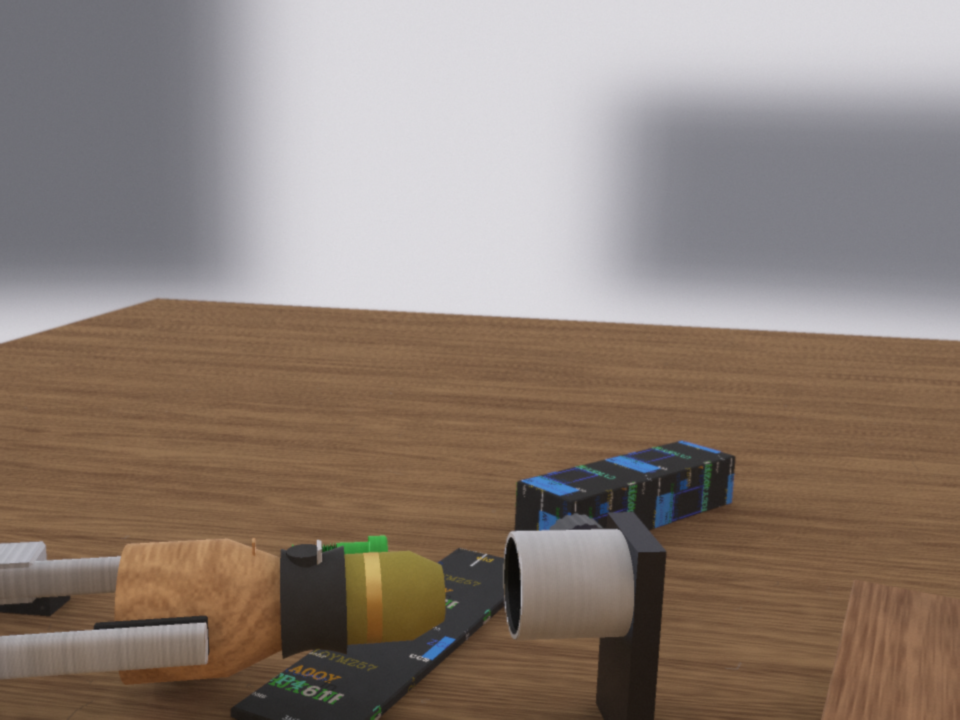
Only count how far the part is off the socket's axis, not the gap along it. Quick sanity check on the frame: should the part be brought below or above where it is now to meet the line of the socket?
Above
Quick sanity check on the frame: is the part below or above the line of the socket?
Below
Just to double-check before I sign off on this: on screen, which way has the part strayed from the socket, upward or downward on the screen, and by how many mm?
Downward, 1.6 mm
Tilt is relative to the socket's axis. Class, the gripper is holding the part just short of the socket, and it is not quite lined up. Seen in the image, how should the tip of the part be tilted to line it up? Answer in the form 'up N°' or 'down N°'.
down 2°
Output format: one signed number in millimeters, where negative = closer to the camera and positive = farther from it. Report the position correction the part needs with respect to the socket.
-6.0
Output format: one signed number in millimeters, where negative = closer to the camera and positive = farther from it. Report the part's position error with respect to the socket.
6.0
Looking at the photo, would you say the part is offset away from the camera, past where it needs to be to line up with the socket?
Yes
